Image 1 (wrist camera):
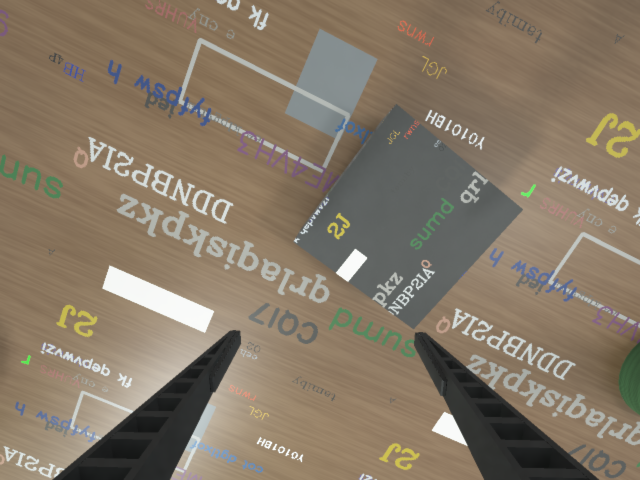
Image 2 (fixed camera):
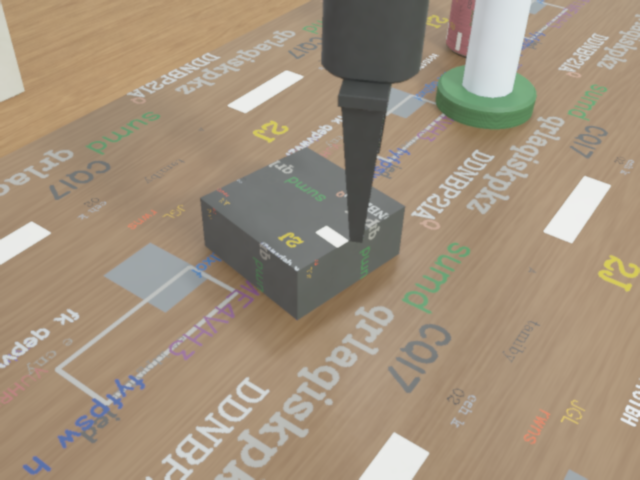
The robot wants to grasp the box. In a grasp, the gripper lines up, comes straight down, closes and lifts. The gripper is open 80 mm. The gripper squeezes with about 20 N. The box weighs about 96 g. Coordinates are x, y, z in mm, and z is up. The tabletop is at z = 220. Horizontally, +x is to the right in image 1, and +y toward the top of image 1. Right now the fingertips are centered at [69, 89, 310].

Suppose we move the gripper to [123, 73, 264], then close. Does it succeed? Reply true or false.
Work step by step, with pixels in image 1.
Open fingertips: [348, 320] and [476, 322]
Their height above the table: 44 mm
Way in: clear.
Between the pads: nothing. They close 2 mm short of it.
Answer: false
